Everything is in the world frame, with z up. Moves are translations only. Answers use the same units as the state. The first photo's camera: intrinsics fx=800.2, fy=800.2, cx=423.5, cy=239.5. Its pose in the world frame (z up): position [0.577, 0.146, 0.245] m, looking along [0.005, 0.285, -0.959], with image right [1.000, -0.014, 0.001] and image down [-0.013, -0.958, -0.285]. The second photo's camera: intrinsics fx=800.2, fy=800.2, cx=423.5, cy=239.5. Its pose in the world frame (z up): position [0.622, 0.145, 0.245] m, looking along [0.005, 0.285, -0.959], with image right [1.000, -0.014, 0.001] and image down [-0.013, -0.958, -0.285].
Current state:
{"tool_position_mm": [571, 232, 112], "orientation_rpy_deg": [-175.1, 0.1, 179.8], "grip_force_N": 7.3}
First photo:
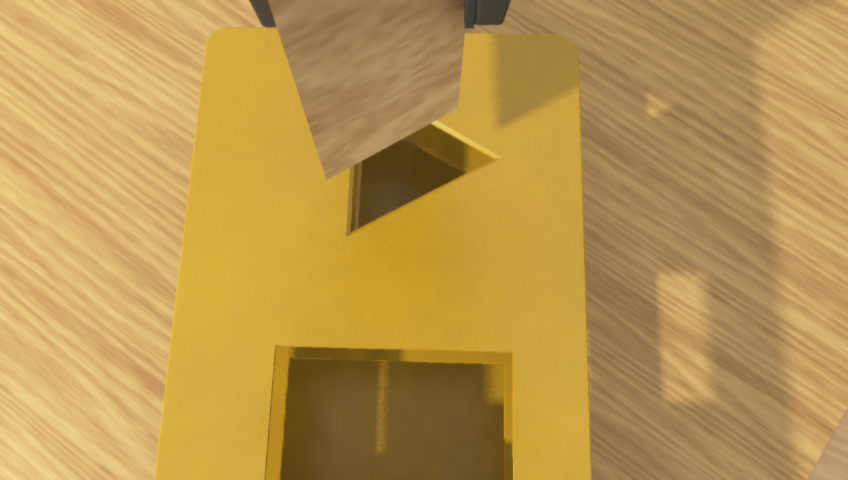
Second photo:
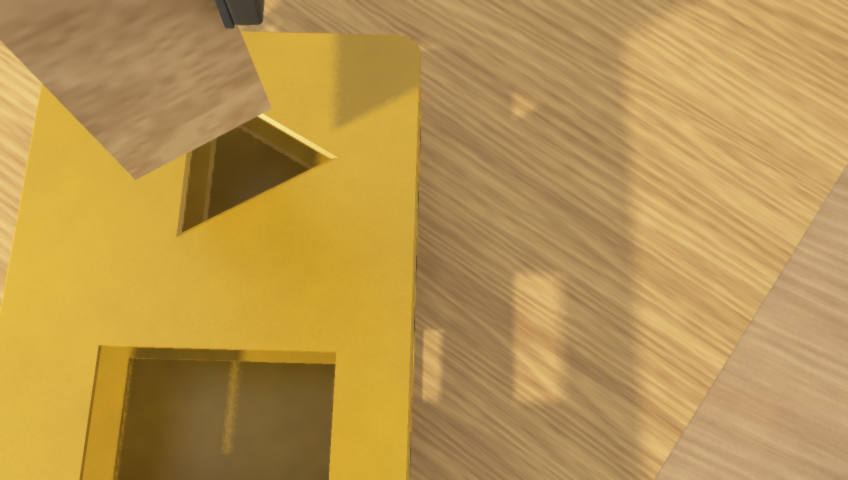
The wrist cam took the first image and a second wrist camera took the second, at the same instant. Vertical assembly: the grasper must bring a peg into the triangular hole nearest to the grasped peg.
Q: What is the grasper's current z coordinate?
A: 112 mm
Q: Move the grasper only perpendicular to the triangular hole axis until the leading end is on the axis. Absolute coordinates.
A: [578, 231, 112]
